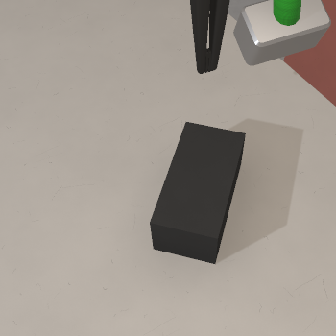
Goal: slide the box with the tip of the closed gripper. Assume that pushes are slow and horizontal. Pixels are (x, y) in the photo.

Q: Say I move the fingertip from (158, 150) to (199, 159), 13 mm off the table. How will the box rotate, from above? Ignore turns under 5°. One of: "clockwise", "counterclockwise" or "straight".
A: clockwise

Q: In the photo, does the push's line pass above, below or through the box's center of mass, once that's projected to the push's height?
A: Above it

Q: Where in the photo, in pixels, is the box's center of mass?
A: (200, 190)

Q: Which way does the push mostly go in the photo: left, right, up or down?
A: right
